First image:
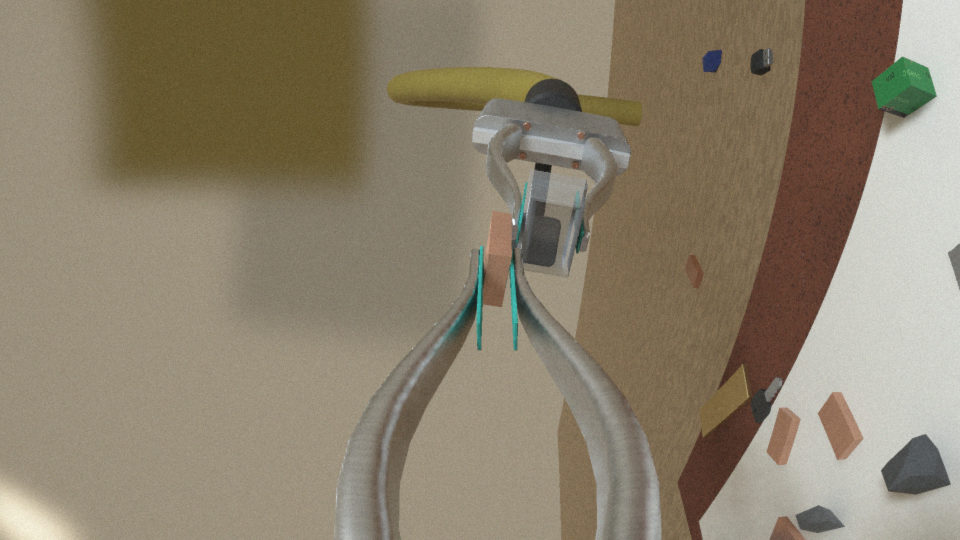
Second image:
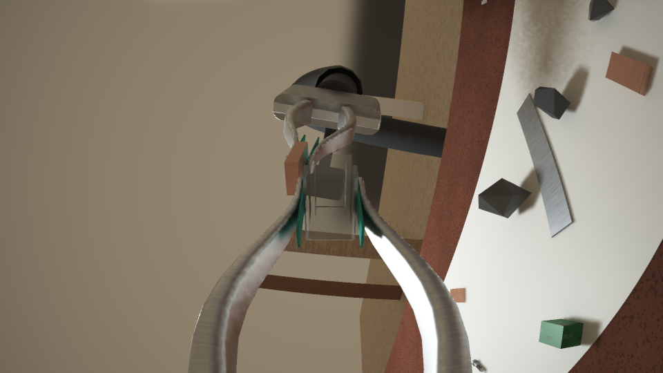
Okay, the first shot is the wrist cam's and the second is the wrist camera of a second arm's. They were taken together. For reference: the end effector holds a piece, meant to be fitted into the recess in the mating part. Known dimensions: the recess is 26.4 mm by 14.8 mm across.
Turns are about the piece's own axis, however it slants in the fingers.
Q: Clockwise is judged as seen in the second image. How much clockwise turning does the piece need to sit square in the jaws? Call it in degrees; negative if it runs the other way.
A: 9
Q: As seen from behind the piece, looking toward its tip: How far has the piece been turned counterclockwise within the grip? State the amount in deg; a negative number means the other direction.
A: -9
